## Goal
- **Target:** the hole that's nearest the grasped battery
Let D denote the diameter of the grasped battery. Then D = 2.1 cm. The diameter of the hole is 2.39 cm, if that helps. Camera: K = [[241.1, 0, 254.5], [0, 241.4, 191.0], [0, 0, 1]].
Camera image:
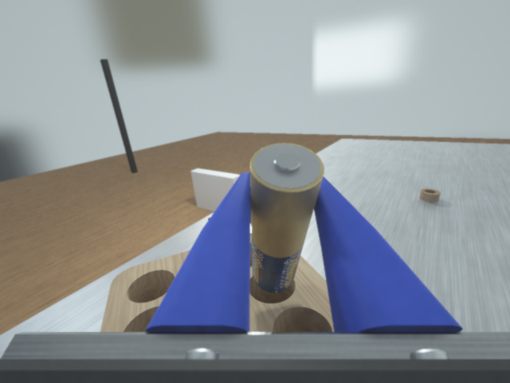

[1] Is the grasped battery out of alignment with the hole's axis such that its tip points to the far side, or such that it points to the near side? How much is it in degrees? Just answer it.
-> 25° to the far side

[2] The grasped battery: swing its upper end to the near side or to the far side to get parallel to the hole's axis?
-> far side

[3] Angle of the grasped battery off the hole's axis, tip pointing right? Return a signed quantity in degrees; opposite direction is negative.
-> -5

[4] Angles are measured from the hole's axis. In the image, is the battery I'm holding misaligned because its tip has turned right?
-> No

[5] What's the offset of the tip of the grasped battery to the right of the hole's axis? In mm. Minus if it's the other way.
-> 1

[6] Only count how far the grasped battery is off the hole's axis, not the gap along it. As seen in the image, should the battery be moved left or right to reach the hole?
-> Left

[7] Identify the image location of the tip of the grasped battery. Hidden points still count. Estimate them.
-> (273, 271)

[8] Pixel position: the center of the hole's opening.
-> (271, 284)

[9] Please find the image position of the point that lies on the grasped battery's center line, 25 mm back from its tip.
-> (276, 245)

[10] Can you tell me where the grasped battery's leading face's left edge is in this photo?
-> (252, 272)

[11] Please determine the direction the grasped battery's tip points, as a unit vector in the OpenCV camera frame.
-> [0.00, 0.68, 0.73]

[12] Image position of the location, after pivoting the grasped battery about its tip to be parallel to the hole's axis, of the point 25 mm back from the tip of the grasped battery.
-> (270, 227)

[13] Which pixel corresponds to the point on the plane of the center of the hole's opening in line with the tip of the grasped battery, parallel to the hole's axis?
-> (273, 283)
